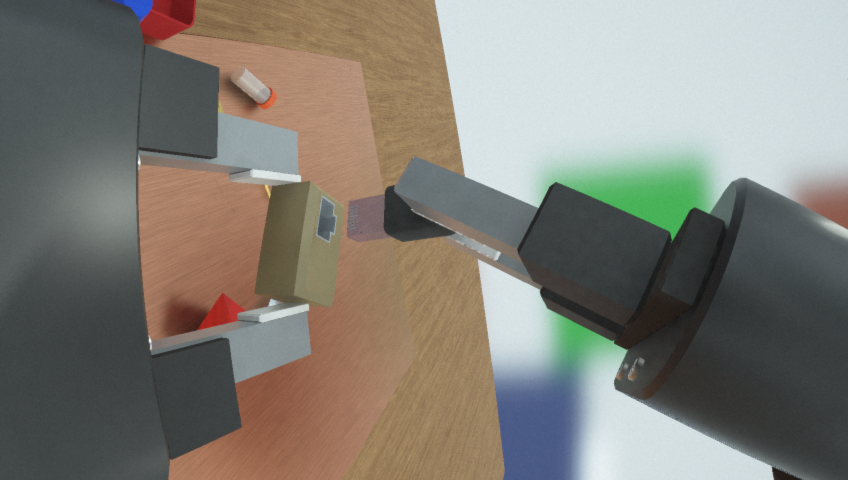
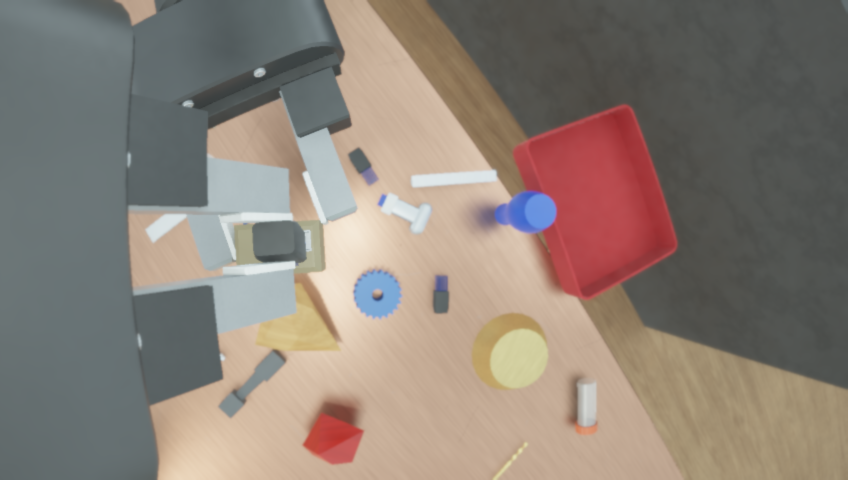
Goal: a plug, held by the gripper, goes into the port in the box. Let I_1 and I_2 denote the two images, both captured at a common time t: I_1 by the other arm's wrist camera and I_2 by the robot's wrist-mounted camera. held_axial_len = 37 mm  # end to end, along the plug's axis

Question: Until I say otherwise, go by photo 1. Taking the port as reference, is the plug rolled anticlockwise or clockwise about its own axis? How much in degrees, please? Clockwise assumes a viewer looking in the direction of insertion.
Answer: anticlockwise, 2°
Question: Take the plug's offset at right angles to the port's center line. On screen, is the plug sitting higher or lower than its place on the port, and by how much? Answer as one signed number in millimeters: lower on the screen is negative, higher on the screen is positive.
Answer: -1.3 mm
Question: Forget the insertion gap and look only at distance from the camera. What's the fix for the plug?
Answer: Move it toward the camera.
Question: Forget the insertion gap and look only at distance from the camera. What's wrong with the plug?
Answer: Too far from the camera.
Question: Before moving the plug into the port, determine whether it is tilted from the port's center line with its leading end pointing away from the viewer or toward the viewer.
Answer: away
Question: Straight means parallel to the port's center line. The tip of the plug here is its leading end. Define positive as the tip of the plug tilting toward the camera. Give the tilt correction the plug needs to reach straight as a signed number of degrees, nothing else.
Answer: 7
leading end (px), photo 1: (353, 221)
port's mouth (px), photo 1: (325, 219)
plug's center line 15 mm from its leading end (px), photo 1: (394, 214)
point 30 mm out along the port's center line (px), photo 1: (414, 213)
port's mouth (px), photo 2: (294, 241)
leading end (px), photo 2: (291, 251)
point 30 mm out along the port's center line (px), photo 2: (278, 242)
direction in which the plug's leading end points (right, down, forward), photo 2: [-0.14, 0.15, 0.98]
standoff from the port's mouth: 8.0 mm
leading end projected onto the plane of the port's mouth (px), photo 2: (295, 251)
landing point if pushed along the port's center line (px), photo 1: (331, 223)
